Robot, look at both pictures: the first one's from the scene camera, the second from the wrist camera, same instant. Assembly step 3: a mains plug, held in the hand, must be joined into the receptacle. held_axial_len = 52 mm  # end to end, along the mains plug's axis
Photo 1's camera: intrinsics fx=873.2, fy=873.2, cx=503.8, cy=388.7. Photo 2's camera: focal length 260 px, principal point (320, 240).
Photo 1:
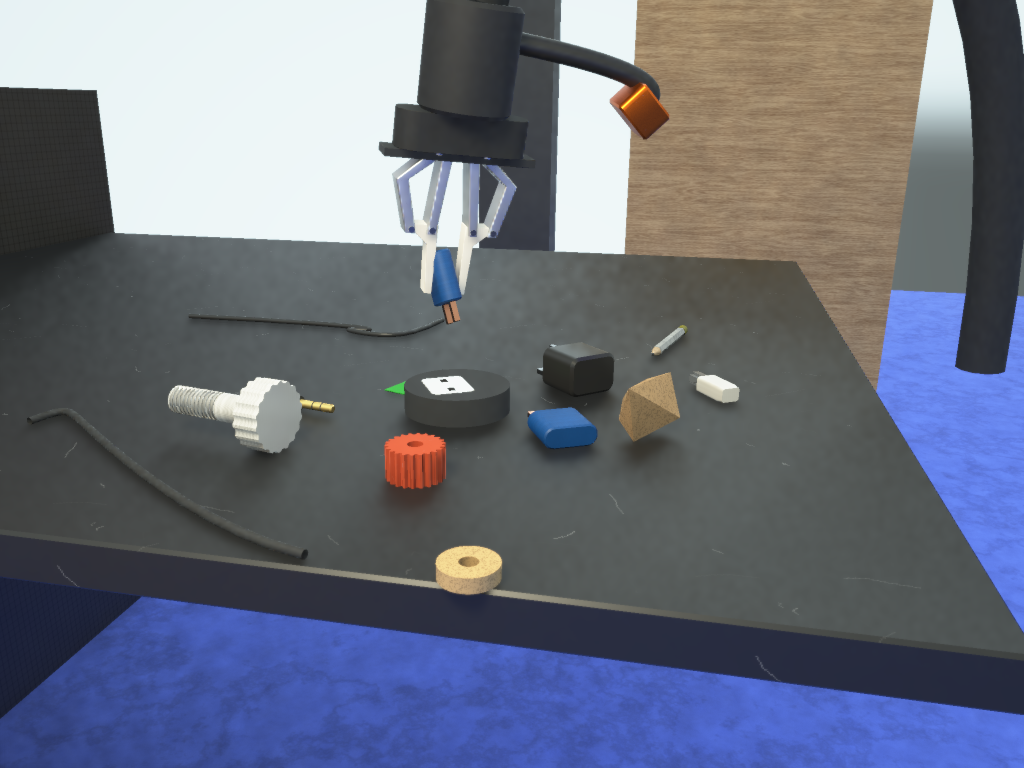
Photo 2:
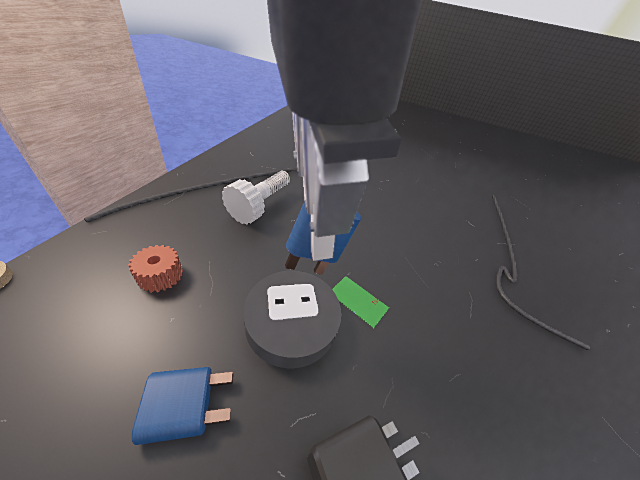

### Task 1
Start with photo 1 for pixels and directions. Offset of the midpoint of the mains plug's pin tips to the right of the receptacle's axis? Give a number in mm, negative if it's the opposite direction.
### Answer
5
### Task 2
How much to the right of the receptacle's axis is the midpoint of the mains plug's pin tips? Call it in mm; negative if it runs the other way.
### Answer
5
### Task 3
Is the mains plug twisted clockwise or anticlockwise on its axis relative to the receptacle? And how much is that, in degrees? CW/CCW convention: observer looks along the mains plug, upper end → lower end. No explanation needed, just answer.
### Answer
0°
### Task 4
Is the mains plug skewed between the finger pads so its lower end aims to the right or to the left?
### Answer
right
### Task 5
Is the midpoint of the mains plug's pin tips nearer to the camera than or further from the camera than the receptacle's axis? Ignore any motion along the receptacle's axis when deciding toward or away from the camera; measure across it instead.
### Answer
further
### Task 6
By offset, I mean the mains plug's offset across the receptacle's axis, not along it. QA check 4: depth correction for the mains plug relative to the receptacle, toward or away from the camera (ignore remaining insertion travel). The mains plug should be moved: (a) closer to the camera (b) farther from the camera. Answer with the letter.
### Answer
a
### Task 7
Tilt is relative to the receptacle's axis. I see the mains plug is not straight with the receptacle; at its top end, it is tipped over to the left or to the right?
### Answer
It is tipped to the left.
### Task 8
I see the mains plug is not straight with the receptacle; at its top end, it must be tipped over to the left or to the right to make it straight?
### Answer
It must be tipped to the right.
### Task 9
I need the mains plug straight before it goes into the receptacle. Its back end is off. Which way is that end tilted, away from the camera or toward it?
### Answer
Away from the camera.
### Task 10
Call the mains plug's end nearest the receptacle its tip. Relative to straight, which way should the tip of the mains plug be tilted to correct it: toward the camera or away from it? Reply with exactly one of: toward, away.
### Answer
away
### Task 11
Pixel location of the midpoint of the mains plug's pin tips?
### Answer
(453, 322)
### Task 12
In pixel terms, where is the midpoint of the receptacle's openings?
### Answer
(447, 384)
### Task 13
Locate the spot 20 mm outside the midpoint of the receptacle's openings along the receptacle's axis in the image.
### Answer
(447, 359)
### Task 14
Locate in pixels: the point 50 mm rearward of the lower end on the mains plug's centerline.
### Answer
(436, 256)
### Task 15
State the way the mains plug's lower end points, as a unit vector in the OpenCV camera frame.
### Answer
[0.25, 0.97, 0.07]
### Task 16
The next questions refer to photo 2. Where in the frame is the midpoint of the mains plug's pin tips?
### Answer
(303, 270)
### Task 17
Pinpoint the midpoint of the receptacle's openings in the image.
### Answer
(292, 300)
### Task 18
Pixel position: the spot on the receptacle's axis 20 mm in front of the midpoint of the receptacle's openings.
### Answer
(294, 286)
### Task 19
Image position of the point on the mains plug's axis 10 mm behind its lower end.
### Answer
(309, 259)
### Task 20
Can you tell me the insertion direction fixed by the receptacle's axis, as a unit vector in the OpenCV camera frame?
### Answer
[-0.15, 0.72, 0.68]
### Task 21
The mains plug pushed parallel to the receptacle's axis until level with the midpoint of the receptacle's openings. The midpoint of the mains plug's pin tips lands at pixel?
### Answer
(297, 306)
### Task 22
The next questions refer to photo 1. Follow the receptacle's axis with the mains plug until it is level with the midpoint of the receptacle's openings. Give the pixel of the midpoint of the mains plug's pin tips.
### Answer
(453, 382)
